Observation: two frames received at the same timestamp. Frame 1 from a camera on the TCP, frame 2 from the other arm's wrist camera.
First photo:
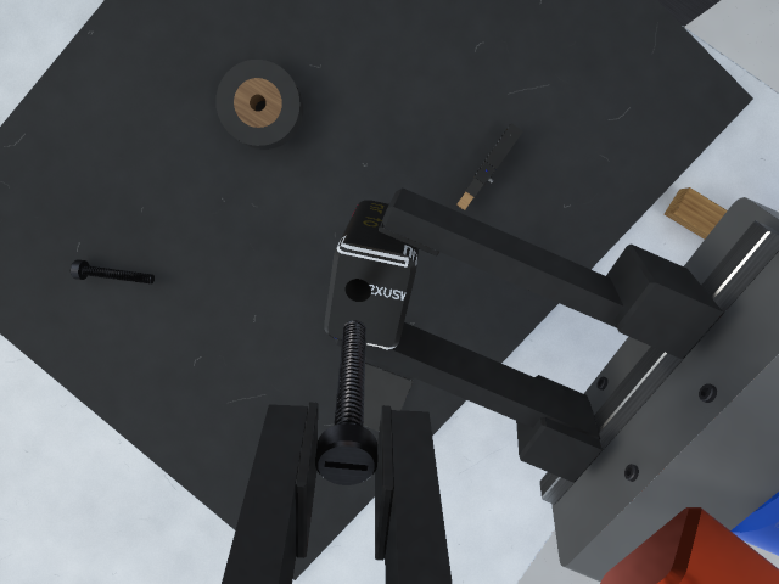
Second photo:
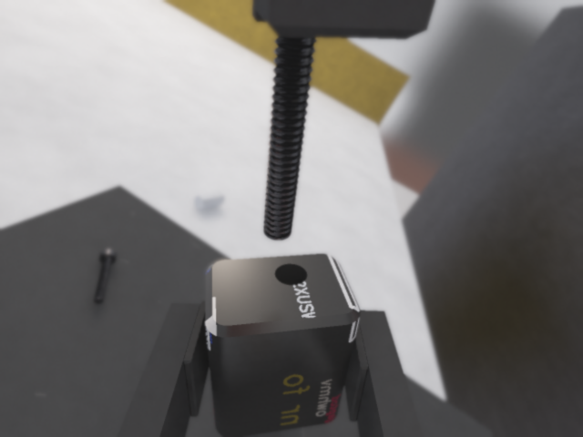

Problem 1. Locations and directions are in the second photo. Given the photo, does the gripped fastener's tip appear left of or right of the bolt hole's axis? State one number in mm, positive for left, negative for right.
3
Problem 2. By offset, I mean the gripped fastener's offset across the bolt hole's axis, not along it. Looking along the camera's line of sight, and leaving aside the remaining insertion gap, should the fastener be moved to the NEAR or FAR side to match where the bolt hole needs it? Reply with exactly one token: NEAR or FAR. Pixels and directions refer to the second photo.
FAR
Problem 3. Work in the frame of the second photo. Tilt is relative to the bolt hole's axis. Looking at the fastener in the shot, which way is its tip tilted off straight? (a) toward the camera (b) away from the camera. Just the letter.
b
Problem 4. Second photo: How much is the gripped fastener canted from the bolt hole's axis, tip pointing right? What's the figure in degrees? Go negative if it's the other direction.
-2
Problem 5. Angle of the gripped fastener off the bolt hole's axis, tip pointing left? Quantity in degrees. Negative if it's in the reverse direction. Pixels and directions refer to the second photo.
2
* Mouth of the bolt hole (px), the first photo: (358, 290)
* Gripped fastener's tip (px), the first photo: (354, 328)
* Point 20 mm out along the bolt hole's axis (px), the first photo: (345, 329)
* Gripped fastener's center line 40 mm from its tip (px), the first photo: (347, 446)
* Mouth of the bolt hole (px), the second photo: (291, 274)
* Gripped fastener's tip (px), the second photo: (277, 231)
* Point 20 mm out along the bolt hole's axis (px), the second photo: (297, 196)
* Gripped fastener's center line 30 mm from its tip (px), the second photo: (291, 82)
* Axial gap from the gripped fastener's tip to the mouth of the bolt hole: 13 mm
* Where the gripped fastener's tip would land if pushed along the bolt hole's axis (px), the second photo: (275, 280)
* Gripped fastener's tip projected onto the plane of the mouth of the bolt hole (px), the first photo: (362, 303)
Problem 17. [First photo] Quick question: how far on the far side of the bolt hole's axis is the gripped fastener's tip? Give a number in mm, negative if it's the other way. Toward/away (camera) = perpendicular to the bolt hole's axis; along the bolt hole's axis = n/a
4
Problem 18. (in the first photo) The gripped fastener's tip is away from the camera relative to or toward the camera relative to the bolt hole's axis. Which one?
Away
